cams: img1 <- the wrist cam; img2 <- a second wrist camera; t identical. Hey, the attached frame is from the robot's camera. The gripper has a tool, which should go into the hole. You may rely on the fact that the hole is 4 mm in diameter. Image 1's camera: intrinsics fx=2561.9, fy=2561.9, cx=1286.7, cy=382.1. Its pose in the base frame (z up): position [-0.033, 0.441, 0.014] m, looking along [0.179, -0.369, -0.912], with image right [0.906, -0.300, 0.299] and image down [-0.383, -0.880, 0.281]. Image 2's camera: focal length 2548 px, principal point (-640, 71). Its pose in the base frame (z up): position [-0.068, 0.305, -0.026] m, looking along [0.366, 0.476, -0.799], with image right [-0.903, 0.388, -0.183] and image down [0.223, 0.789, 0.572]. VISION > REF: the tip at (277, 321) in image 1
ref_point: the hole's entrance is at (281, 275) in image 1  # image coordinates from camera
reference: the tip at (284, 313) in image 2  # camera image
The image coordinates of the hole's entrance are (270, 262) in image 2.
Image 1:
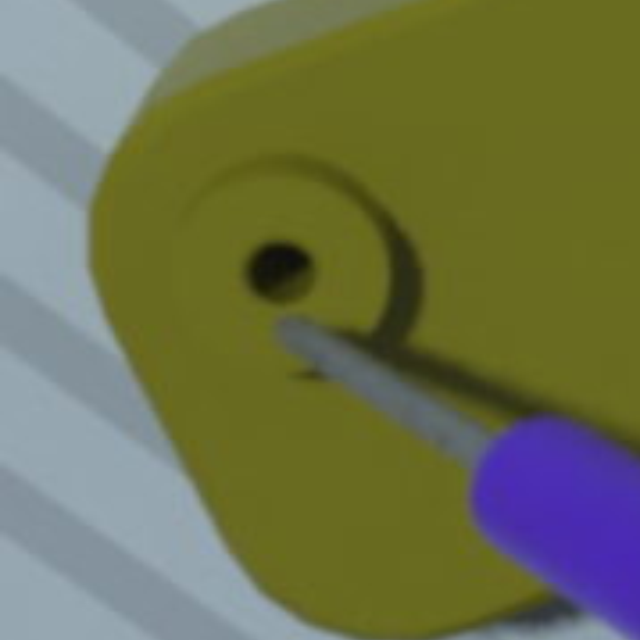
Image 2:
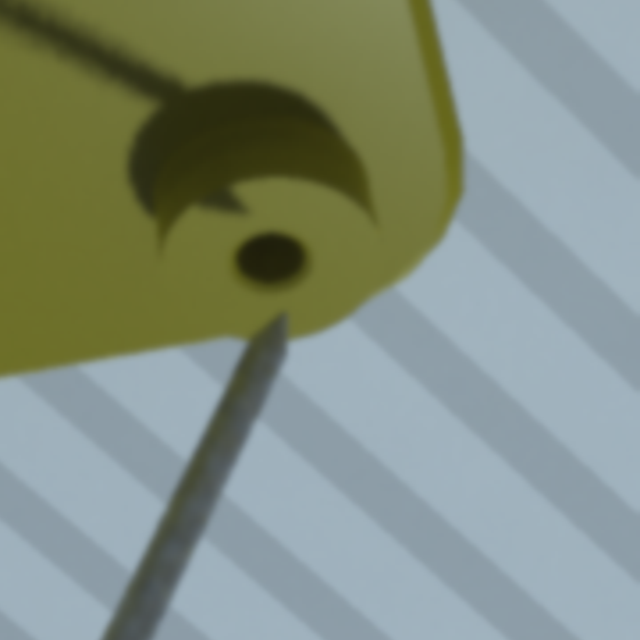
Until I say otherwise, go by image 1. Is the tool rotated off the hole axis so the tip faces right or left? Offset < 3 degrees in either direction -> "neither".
Left
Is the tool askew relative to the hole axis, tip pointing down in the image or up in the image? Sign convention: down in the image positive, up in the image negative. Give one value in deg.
0
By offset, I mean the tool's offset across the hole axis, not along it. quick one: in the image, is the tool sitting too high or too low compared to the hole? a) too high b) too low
b
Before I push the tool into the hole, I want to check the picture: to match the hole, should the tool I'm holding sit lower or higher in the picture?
higher
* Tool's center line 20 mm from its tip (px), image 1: (400, 398)
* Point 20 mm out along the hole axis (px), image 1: (259, 363)
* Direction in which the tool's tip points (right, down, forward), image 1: [-0.63, -0.23, 0.75]
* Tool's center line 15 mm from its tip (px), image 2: (205, 477)
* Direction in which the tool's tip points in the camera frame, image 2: [0.53, -0.52, 0.67]
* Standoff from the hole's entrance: 6.2 mm
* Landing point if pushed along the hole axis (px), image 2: (273, 245)
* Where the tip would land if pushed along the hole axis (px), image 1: (283, 295)
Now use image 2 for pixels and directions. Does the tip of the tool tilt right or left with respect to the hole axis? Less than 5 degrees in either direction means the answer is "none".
Right
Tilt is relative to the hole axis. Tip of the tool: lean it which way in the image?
Left
